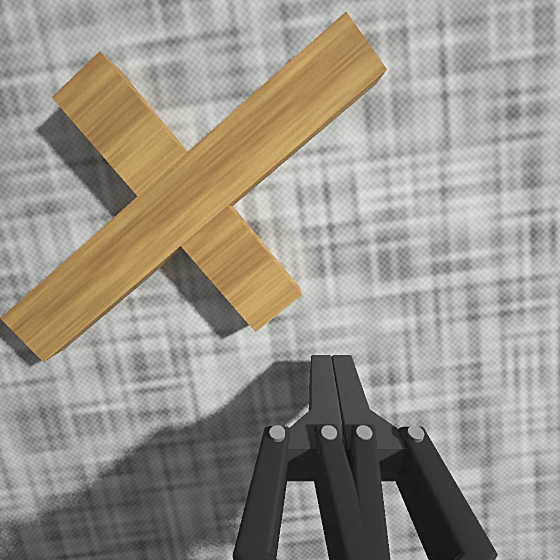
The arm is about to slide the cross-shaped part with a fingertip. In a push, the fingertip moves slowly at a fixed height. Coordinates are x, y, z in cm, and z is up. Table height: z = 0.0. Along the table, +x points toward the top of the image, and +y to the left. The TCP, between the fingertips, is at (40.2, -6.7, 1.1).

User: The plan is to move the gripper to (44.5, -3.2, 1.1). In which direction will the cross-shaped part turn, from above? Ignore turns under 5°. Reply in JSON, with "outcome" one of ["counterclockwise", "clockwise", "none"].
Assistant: {"outcome": "none"}
